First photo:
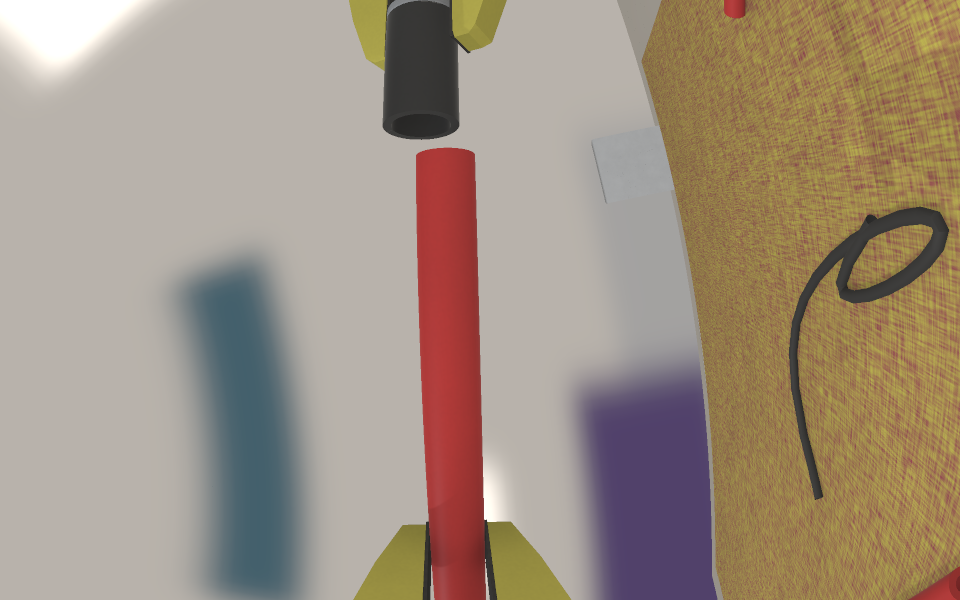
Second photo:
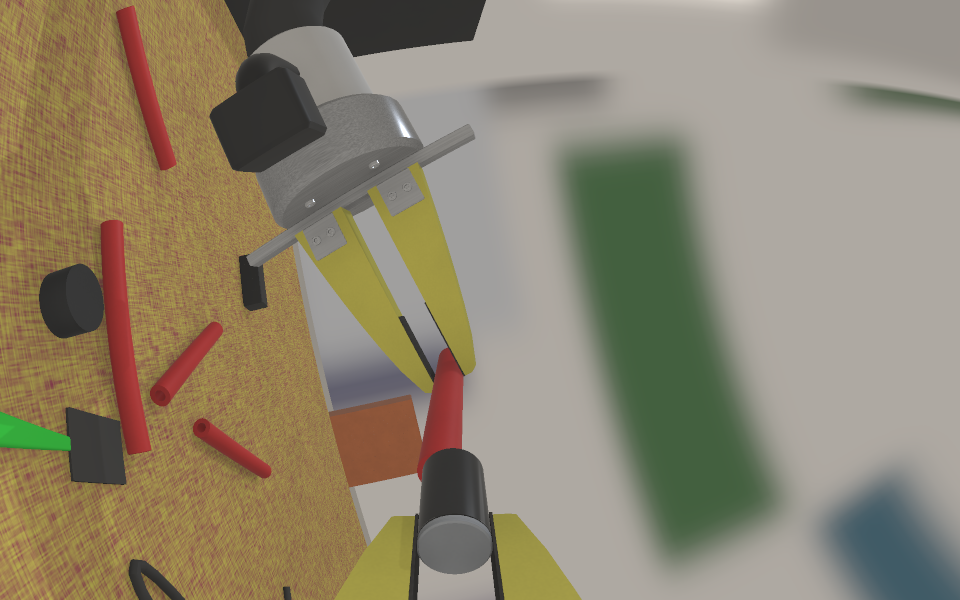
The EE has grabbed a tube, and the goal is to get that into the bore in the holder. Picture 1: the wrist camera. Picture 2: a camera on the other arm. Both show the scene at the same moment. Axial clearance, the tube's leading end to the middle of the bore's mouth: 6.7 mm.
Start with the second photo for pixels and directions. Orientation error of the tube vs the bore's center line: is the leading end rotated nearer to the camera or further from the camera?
nearer
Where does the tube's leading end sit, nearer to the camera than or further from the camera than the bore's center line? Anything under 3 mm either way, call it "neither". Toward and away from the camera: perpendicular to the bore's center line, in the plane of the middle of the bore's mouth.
further
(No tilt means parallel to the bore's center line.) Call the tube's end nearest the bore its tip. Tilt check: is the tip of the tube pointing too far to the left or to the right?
left
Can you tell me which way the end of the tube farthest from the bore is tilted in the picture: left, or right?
Right
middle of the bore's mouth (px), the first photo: (421, 126)
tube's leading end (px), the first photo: (445, 155)
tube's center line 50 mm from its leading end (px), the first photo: (451, 385)
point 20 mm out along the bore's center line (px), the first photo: (421, 213)
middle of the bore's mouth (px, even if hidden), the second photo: (452, 473)
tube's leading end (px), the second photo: (439, 471)
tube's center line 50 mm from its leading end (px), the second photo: (445, 407)
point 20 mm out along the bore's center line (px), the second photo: (452, 438)
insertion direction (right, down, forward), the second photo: [0.05, 0.24, -0.97]
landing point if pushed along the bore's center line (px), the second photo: (438, 484)
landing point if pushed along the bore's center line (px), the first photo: (445, 127)
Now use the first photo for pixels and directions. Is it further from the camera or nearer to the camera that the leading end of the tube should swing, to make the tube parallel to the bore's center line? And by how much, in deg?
further, 4°
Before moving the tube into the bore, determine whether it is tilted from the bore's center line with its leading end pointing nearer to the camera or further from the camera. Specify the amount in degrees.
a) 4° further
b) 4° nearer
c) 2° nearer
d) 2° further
b
